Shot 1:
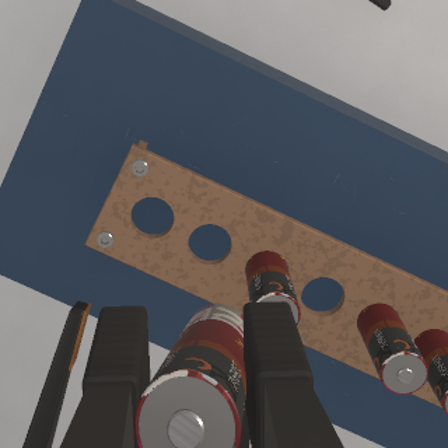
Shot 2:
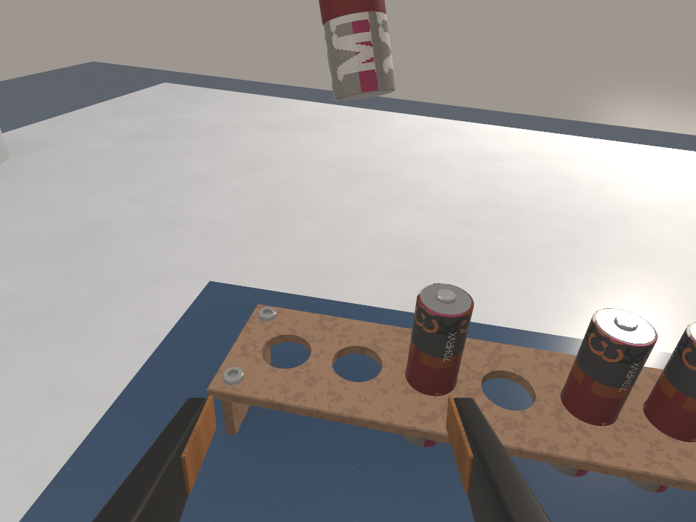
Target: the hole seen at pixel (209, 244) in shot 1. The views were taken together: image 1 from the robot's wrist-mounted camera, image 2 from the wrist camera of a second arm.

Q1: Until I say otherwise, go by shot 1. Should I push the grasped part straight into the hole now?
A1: Not yet. Swing the grasped part's tail end 6° to the right and 20° away from the viewer, pivoting on its tip. Shift the grasped part 1.7 mm to the left and 11.9 mm away from the viewer. Then guide it straight in.

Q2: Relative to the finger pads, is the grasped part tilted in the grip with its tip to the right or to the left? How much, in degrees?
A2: right, 8°

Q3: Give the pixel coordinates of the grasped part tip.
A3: (219, 338)

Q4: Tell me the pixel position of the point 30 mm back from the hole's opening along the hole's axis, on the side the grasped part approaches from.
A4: (210, 289)

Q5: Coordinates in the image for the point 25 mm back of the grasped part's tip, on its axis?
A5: (206, 372)

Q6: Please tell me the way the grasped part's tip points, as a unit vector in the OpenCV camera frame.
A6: [0.15, 0.13, 0.98]

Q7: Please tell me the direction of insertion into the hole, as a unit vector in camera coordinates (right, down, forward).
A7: [0.04, -0.21, 0.98]

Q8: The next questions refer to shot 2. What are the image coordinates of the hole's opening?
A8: (357, 363)

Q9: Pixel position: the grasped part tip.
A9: (364, 96)

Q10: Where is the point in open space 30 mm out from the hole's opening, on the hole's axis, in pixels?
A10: (363, 278)

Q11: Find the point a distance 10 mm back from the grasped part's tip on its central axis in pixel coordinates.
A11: (358, 50)

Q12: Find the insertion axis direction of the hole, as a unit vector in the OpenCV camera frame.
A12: [-0.04, 0.84, 0.54]

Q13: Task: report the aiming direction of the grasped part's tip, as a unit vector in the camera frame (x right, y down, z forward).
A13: [0.15, 0.96, 0.25]

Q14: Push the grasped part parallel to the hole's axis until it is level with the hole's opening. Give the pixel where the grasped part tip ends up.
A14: (350, 335)

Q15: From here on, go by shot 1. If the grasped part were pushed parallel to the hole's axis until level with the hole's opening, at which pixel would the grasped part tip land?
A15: (213, 210)

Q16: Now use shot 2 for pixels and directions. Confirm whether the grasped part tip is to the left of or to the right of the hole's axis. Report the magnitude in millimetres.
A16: left, 2.5 mm

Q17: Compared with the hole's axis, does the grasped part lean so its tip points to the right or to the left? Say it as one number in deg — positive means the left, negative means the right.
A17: -12
